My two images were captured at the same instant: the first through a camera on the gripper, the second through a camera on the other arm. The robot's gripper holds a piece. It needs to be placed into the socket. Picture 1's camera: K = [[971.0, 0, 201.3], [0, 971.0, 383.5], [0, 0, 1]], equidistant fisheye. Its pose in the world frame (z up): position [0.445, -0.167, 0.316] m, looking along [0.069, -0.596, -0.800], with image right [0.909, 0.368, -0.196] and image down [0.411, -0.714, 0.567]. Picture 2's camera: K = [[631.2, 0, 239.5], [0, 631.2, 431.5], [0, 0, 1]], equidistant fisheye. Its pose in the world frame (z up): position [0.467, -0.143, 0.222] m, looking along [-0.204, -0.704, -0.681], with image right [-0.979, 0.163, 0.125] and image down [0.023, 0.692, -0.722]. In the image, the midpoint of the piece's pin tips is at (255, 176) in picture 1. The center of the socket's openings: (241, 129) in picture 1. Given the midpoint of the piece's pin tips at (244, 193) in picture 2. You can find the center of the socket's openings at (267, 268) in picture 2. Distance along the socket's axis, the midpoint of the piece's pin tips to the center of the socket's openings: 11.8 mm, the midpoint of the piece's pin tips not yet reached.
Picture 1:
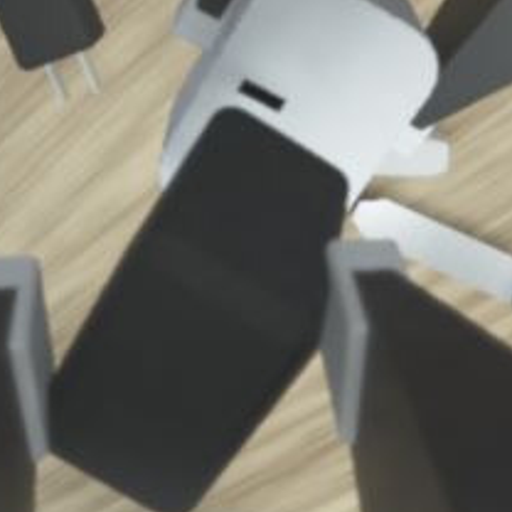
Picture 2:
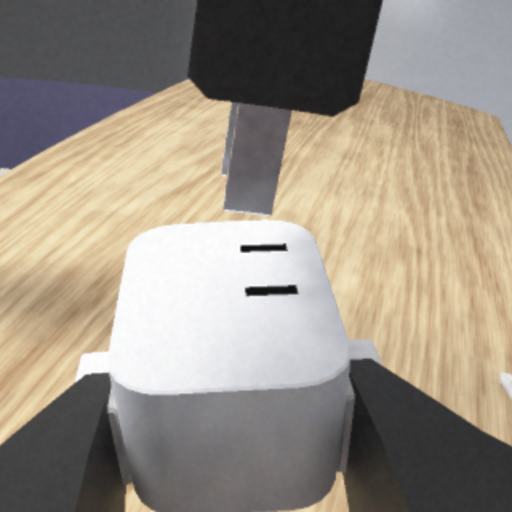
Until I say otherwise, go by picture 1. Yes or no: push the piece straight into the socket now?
No. Swing the piece's rear end 9° right and 4° away from the camera, pivoting on its tip. Move the piece 2 mm left and 2 mm towards the camera. Then push it straight in.
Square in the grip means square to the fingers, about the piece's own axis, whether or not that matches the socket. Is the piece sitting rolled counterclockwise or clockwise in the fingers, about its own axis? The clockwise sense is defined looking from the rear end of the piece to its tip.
clockwise
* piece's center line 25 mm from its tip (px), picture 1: (222, 252)
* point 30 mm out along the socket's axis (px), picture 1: (235, 224)
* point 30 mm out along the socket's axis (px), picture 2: (266, 66)
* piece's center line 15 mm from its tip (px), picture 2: (261, 90)
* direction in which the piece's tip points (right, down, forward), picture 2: [-0.15, 0.71, 0.69]
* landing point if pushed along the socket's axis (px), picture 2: (245, 266)
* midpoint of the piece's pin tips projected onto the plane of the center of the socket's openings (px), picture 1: (256, 142)
